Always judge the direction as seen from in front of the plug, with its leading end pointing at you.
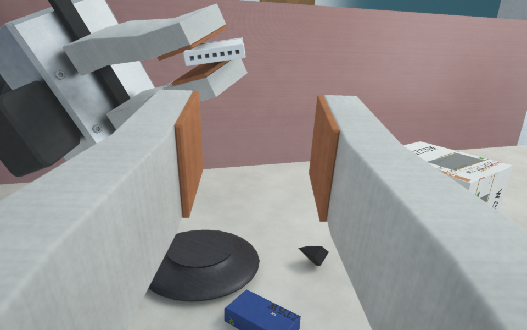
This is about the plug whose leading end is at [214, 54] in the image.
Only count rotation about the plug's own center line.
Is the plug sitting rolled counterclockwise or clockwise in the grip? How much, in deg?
16° clockwise

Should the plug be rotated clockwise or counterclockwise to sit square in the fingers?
counterclockwise
